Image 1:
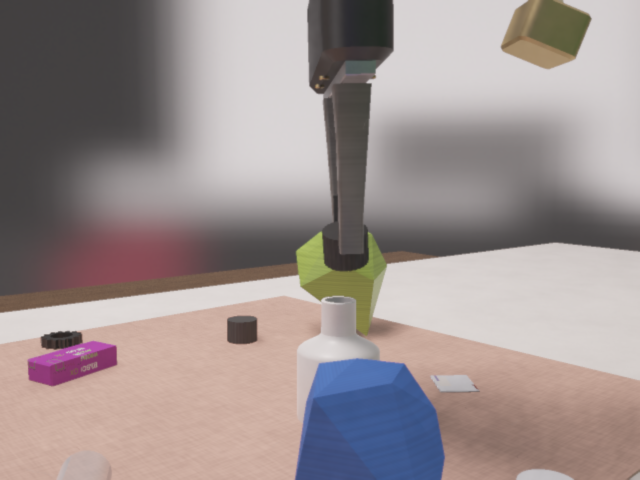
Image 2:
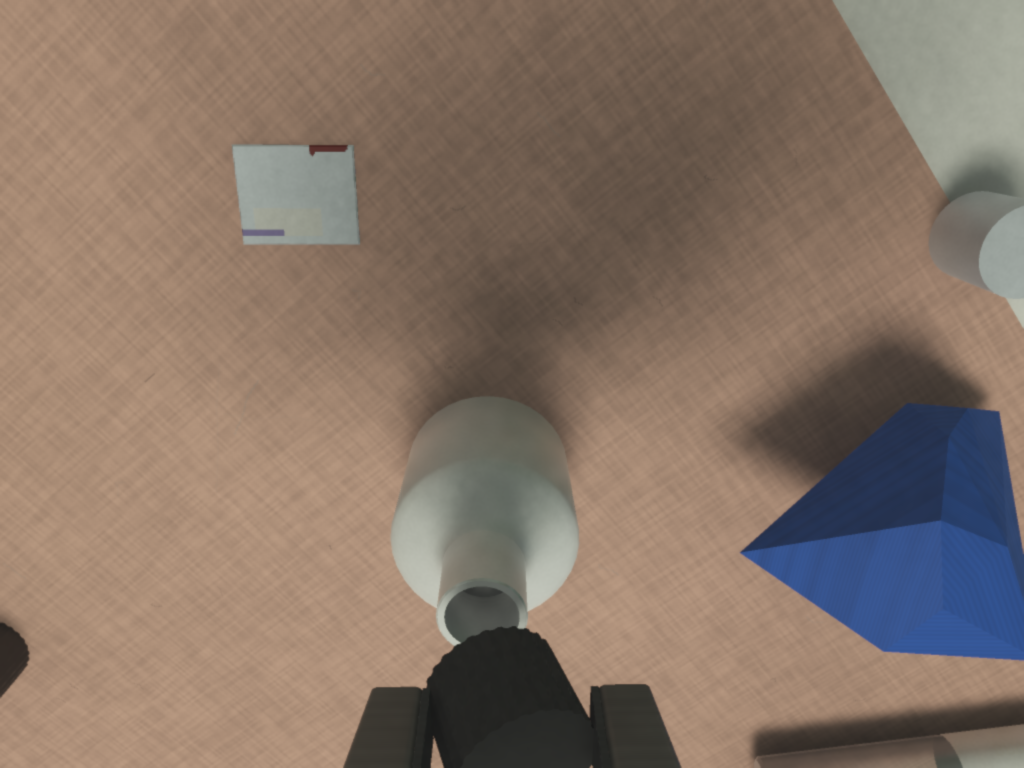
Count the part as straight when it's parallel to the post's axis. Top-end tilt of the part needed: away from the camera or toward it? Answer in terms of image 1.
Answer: The top end needs tilting 20° away from the camera.
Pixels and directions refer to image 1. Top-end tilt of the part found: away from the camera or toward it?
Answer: The top end is tilted 20° toward the camera.
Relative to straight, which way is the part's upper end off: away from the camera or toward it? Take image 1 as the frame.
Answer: Its upper end is off toward the camera.
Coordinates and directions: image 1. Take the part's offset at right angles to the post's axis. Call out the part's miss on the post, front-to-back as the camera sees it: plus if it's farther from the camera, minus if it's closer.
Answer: -1.7 mm
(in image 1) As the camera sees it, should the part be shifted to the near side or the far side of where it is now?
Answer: the far side
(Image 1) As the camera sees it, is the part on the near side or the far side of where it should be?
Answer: the near side
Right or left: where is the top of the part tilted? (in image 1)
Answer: left
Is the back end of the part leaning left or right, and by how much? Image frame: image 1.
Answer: Left, 3°
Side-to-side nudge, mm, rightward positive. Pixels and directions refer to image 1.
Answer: -3.9 mm
